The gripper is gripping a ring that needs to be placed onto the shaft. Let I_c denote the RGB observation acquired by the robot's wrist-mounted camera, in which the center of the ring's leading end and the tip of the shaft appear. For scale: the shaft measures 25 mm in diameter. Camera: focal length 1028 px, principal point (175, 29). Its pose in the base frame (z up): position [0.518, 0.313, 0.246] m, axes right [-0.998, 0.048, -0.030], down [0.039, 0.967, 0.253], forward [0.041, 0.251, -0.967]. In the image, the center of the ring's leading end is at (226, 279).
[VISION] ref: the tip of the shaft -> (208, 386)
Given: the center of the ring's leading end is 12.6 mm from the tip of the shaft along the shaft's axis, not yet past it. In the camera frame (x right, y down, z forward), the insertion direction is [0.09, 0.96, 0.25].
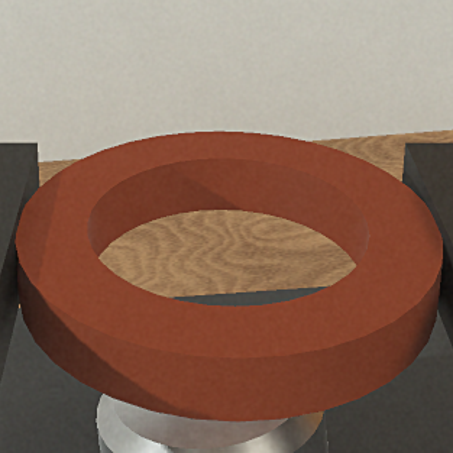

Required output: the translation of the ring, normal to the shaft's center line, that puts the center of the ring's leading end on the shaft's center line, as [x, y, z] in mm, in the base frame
[3.0, 0.1, 0.2]

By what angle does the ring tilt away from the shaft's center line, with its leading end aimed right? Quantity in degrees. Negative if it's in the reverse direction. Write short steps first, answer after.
Leading end at (226, 279)
10 mm back along its center line: (227, 196)
If it were straight, that would be at (218, 192)
The difference has a component of 9.0 px right
At about 9.69 px/mm, that's 9.0 / 9.69 = 0.9 mm
Its back end leans asin(0.9 / 10) = 5° that way, so its leading end points left
Answer: -5

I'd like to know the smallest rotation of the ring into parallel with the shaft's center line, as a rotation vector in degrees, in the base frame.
[6, 0, 6]

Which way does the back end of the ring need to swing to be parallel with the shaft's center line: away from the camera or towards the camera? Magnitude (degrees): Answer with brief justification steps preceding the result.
If it were straight, the ring would be seen about 62° from end-on
It's seen about 56° from end-on
Its back end leans 62 - 56 = 6° towards the camera, so its leading end points away from the camera
Answer: 6 degrees away

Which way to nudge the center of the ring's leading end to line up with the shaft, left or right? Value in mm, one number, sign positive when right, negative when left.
-3.0

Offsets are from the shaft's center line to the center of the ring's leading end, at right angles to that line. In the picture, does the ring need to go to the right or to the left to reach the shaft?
It needs to go to the left.

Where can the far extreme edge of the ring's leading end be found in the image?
(216, 180)

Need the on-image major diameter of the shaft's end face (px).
192

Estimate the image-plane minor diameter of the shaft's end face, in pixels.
113

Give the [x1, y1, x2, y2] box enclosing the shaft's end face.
[112, 334, 304, 448]

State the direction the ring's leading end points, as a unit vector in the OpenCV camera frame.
[0.00, 0.94, 0.34]

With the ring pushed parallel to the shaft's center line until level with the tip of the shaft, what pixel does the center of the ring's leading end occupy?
(235, 383)

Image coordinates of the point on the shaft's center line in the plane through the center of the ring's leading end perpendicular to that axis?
(198, 282)
